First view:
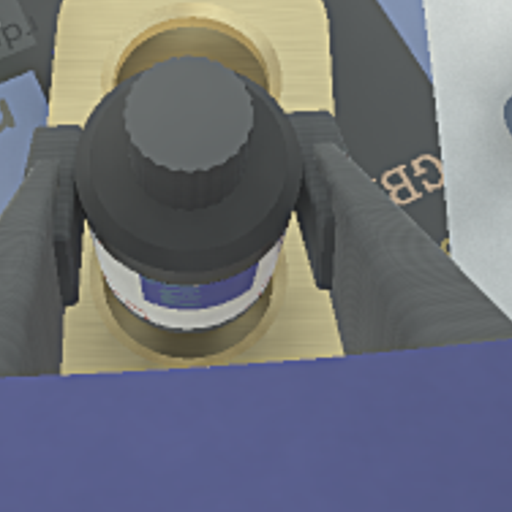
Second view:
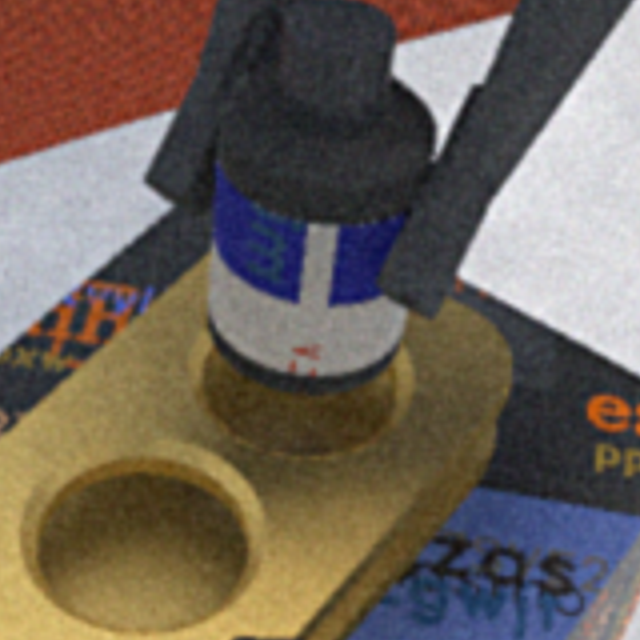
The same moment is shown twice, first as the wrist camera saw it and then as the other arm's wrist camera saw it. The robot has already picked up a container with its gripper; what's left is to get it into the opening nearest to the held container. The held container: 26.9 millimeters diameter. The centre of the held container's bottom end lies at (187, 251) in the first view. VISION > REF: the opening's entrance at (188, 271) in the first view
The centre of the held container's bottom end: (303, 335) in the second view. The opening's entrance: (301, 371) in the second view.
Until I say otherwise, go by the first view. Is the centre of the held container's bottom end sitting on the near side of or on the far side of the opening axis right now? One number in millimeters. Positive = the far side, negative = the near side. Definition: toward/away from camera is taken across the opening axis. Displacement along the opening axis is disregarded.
0.7
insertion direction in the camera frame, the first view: [-0.03, 0.40, 0.92]
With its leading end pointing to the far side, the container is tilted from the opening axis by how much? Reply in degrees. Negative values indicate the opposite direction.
2.0
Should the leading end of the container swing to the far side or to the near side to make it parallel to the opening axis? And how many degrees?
near side, 2.0°
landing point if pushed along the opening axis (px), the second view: (299, 374)
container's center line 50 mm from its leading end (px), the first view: (188, 116)
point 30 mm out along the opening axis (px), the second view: (318, 214)
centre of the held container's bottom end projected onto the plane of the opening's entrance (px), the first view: (187, 267)
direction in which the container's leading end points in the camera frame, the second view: [-0.01, 0.61, 0.79]
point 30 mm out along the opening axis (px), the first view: (188, 204)
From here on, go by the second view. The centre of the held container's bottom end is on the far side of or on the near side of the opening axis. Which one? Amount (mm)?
near side, 0.6 mm
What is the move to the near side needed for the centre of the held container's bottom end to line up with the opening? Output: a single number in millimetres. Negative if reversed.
-0.6
